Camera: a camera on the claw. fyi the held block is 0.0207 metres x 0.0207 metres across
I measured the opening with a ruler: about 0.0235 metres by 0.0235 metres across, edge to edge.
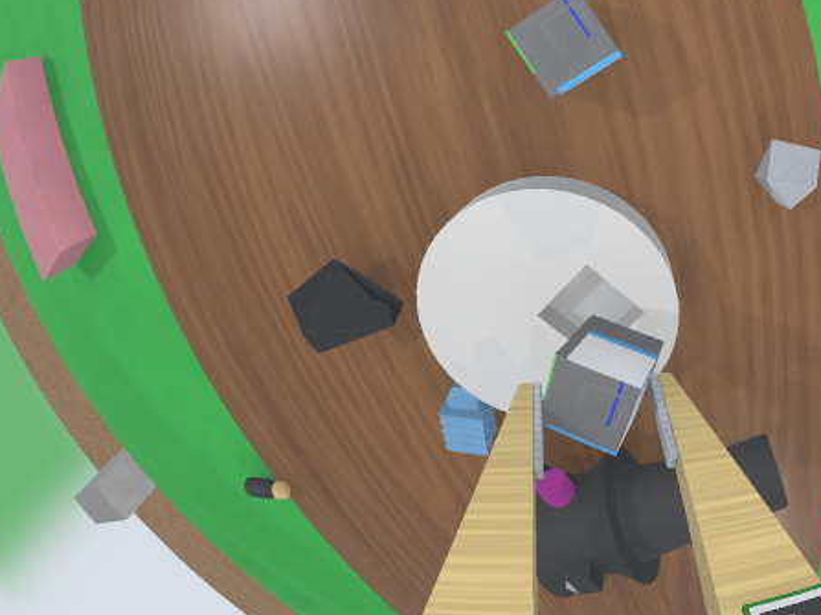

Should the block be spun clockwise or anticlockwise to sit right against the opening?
clockwise
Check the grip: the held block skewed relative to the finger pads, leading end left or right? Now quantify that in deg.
Right, 24 deg
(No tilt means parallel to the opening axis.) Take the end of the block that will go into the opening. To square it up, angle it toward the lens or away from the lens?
Toward the lens
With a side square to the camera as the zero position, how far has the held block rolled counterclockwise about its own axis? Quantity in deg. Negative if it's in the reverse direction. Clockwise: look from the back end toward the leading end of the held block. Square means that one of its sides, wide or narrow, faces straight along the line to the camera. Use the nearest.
13
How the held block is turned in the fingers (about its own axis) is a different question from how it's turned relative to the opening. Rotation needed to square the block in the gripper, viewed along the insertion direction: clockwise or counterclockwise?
Counterclockwise
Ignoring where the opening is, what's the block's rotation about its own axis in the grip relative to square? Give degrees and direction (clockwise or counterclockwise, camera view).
17° clockwise
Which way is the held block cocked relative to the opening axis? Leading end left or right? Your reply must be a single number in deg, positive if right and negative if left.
16
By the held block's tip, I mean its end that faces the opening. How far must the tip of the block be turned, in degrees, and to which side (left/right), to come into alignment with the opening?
16 degrees, left
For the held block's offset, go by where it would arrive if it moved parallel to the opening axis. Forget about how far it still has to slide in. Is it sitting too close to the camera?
No
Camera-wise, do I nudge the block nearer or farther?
nearer
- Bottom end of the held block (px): (618, 359)
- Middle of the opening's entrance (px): (590, 314)
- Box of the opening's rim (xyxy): [536, 264, 645, 358]
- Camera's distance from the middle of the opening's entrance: 14.6 cm
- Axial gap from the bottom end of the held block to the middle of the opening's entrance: 18.0 mm
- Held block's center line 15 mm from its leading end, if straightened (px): (617, 393)
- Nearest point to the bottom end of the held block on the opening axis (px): (586, 346)
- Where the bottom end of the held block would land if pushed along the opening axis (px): (618, 326)
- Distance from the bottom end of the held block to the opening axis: 9.6 mm
